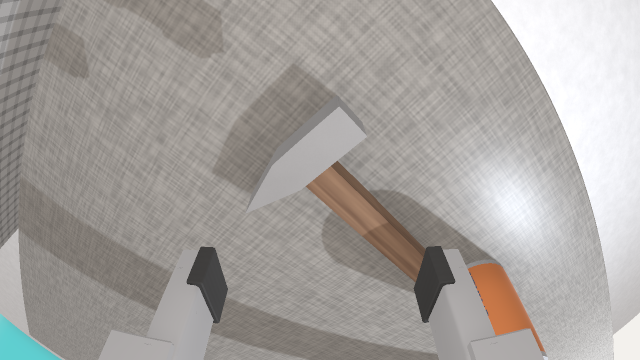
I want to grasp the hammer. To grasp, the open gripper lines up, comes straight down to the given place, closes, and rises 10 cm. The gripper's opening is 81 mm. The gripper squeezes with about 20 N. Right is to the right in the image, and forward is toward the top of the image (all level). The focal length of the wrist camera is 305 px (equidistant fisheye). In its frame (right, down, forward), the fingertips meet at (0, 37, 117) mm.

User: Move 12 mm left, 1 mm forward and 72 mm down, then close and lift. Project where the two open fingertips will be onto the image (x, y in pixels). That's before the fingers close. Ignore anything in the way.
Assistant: (232, 178) and (368, 177)

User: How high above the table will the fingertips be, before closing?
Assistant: 26 mm

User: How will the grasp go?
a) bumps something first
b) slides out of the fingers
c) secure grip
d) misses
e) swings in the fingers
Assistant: d

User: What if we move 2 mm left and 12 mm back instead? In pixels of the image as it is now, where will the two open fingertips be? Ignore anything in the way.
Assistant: (223, 287) and (408, 287)

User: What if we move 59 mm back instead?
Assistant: (246, 340) and (394, 339)

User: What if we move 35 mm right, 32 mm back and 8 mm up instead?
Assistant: (307, 330) and (473, 318)

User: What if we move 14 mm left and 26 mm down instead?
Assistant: (208, 227) and (377, 229)

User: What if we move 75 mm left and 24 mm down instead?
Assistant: (110, 224) and (247, 231)

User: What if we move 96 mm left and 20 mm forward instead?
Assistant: (45, 220) and (175, 231)

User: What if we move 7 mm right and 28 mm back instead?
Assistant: (249, 309) and (419, 307)
